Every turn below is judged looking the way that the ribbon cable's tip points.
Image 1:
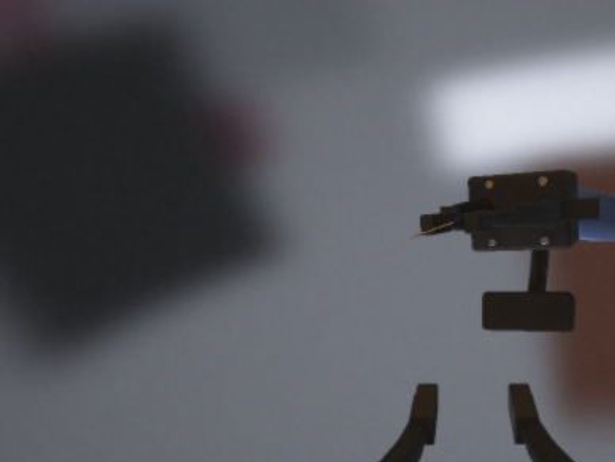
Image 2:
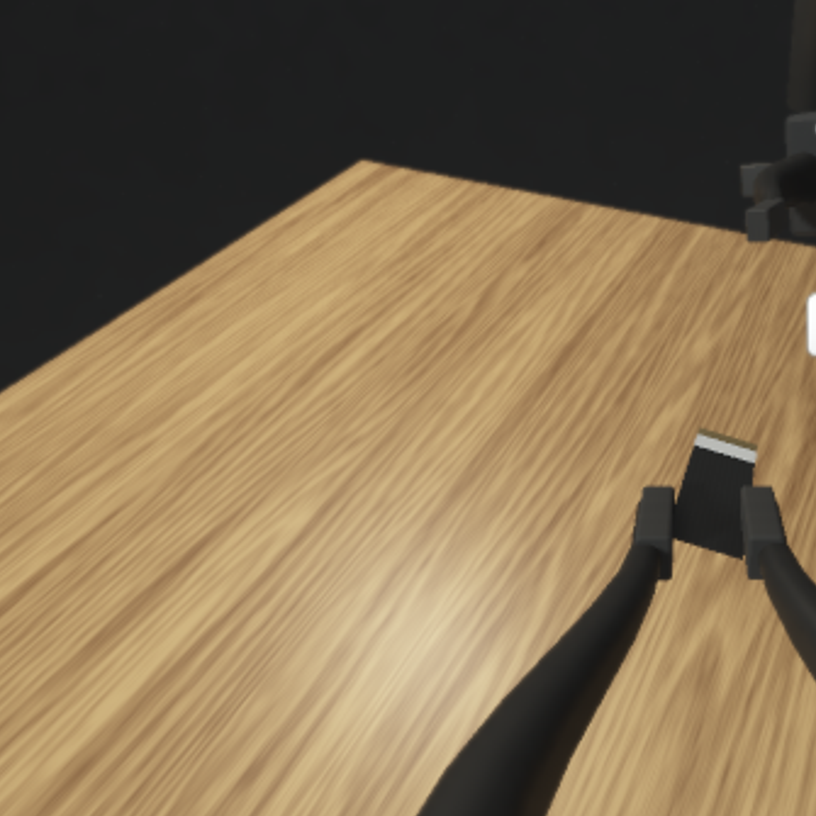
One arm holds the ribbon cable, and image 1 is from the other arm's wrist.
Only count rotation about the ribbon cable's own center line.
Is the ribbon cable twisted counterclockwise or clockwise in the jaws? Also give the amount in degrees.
clockwise, 15 deg

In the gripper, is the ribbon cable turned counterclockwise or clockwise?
clockwise
